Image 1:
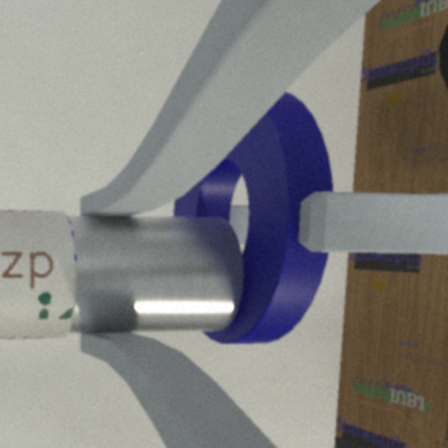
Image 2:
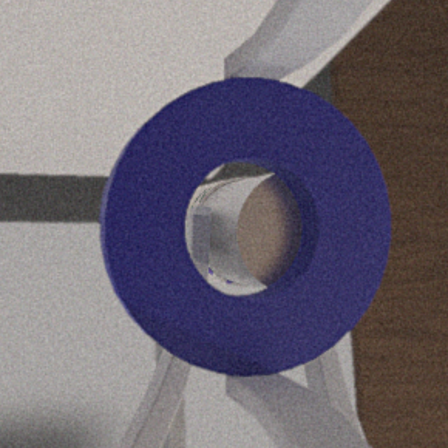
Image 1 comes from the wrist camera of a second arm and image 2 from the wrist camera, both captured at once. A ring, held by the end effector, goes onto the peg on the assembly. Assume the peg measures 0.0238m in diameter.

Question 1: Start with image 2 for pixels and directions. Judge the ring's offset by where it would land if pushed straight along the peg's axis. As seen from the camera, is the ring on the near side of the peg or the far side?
near

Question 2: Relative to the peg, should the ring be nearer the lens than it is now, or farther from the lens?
Farther

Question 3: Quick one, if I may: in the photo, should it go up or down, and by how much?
Down, 0.6 mm

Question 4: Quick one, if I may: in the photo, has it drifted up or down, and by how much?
Up, 0.6 mm

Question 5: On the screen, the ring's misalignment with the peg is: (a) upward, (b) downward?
(a) upward
